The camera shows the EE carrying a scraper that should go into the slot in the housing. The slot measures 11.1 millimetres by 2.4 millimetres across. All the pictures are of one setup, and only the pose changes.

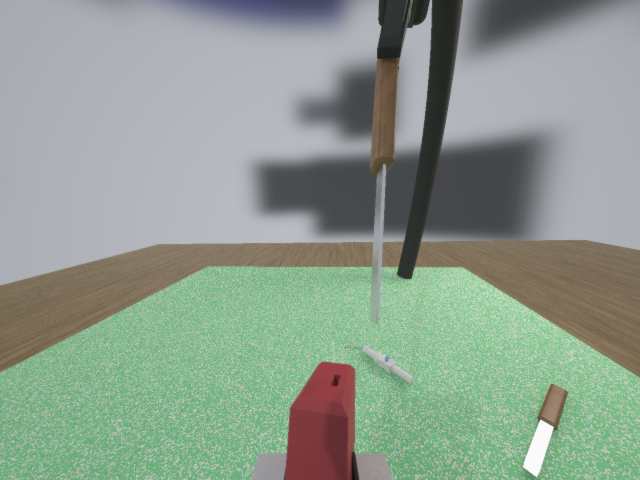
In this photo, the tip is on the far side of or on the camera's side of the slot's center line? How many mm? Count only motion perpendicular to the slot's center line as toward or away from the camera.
far side, 6 mm

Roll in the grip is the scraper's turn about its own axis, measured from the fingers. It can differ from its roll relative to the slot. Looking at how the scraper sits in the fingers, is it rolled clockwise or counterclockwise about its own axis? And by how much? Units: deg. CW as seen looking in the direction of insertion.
counterclockwise, 13°

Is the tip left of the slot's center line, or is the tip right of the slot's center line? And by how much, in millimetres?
right, 15 mm

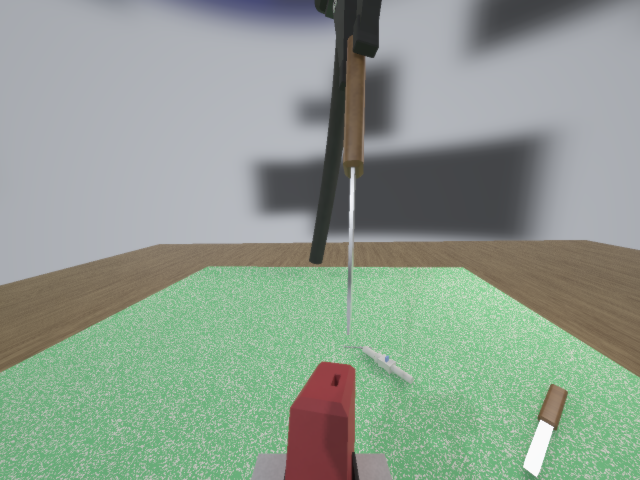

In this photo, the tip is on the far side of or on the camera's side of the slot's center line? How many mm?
far side, 3 mm

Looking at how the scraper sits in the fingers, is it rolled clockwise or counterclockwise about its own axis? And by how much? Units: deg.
clockwise, 25°

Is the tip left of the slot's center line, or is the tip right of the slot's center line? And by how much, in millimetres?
right, 5 mm

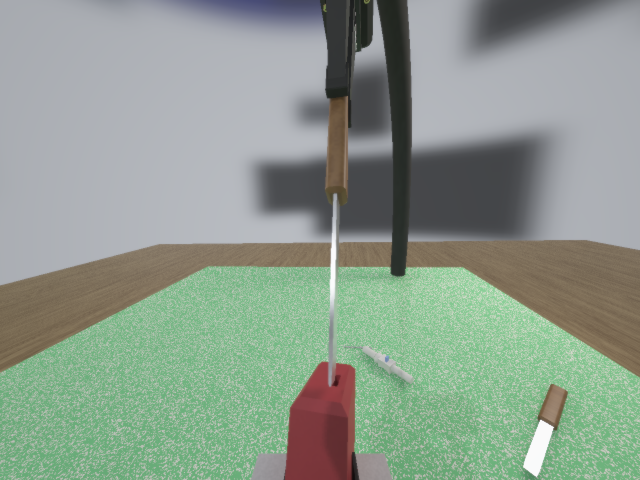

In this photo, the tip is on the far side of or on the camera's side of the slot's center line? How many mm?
camera's side, 12 mm

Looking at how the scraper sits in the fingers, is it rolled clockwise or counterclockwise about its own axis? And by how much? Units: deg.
0°

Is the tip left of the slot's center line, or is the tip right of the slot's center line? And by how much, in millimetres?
left, 1 mm

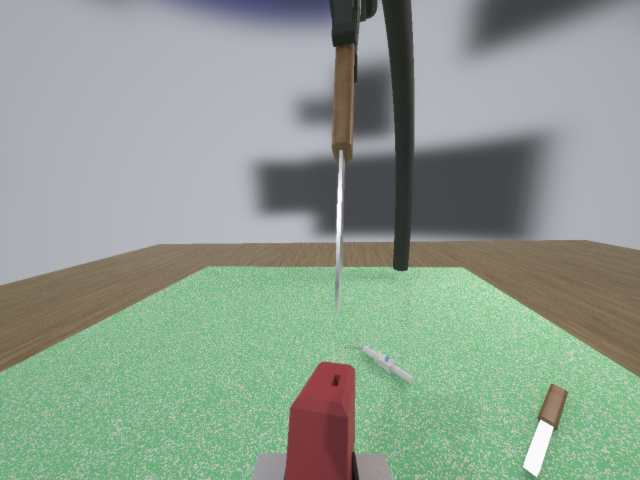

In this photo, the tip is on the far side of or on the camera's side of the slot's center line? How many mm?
0 mm

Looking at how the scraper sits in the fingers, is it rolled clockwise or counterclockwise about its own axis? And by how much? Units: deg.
0°

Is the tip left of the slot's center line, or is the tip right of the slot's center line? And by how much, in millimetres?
0 mm
